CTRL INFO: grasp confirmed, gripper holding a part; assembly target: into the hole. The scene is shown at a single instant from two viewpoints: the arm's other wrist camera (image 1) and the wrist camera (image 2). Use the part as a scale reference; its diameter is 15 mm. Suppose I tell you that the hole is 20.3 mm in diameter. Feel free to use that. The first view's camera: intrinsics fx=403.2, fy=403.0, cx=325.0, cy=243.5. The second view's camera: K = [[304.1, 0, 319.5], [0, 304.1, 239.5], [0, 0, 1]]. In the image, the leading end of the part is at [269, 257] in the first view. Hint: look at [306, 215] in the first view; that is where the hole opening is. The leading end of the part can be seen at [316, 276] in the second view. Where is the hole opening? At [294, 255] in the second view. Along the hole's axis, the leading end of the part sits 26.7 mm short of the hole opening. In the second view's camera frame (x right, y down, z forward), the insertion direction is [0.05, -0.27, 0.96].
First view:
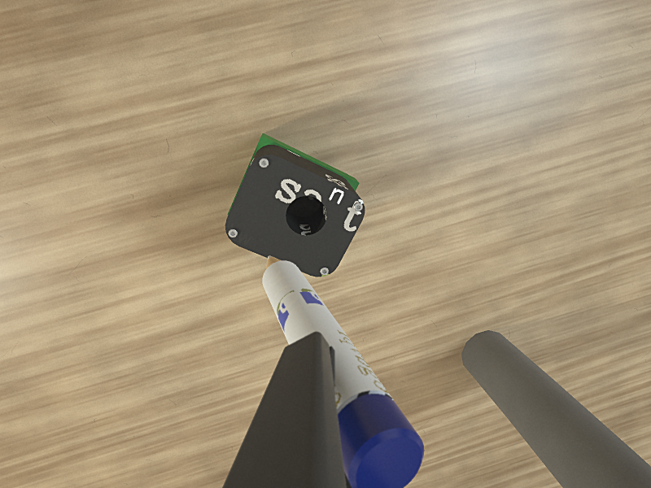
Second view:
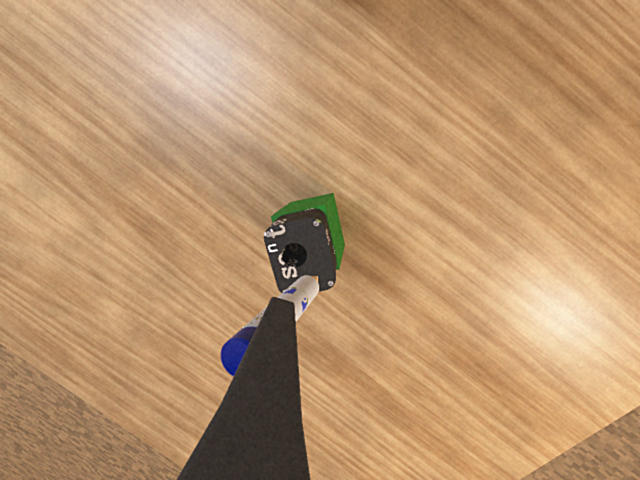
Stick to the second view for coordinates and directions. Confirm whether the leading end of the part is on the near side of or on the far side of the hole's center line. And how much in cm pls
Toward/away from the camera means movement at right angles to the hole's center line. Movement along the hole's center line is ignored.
0.14 cm to the far side

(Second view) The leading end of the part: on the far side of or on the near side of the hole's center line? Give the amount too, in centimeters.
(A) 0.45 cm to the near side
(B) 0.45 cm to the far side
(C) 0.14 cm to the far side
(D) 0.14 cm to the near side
C

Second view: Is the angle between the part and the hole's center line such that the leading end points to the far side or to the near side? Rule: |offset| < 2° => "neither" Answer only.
far side

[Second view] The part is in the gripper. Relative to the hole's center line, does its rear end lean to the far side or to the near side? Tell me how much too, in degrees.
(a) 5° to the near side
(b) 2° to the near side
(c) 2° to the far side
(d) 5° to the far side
a
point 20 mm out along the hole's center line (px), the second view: [290, 263]
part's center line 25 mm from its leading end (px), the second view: [307, 286]
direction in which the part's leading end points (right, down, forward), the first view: [-0.31, -0.29, 0.91]

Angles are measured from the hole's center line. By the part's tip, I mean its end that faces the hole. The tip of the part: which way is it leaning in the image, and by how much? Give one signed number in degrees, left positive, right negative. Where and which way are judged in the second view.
-11°

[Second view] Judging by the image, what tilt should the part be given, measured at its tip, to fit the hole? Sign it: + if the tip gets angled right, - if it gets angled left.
-11°
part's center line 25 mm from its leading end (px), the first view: [281, 278]
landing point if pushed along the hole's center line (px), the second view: [319, 264]
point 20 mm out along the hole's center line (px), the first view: [308, 228]
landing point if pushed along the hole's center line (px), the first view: [271, 237]

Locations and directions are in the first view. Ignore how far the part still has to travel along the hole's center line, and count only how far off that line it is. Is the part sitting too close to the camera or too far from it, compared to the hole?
Too far

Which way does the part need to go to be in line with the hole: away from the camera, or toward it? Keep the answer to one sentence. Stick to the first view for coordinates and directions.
It needs to go toward the camera.
